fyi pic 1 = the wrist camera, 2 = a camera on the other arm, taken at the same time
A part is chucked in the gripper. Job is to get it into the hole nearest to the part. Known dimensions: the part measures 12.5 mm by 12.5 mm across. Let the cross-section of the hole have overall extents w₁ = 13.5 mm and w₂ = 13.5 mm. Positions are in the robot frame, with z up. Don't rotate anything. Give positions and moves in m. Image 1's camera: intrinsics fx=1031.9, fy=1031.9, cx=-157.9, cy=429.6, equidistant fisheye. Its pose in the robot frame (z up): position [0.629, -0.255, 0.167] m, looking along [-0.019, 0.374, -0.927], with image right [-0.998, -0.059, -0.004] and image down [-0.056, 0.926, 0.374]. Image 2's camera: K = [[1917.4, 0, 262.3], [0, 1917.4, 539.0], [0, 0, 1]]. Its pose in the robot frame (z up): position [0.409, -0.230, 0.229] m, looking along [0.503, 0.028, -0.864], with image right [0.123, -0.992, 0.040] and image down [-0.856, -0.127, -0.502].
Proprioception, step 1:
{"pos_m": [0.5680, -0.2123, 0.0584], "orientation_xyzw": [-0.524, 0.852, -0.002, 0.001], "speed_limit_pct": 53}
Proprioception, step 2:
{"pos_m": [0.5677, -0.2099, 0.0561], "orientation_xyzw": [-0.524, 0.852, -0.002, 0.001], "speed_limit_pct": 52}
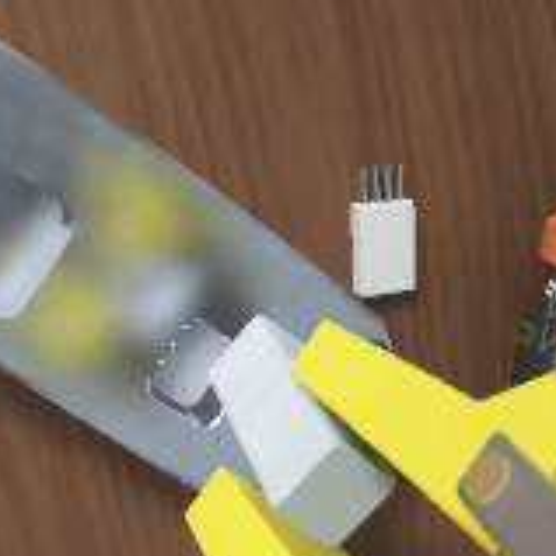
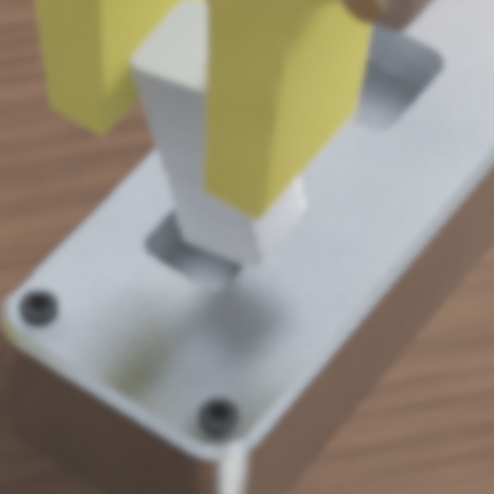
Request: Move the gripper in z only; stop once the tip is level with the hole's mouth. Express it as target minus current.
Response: [0.0000, 0.0000, -0.0102]
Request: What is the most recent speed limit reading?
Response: 52%
